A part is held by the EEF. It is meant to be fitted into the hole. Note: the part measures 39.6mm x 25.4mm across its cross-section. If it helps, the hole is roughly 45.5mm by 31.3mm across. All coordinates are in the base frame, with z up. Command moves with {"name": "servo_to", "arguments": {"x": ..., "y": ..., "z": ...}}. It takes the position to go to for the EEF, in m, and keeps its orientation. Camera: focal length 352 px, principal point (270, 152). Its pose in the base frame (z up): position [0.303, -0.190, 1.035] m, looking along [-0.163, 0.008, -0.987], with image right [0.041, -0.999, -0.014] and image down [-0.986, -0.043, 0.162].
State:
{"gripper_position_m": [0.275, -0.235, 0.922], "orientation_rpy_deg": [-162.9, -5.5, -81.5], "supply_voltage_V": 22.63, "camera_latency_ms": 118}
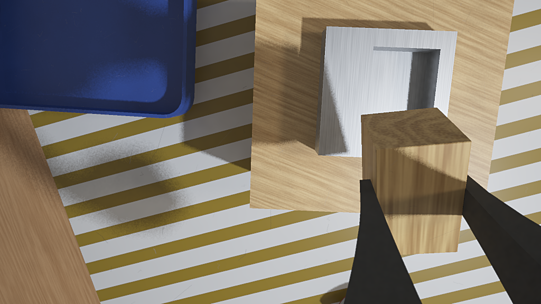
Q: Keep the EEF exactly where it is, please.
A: {"name": "servo_to", "arguments": {"x": 0.275, "y": -0.235, "z": 0.922}}
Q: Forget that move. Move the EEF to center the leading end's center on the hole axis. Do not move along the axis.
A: {"name": "servo_to", "arguments": {"x": 0.299, "y": -0.250, "z": 0.922}}
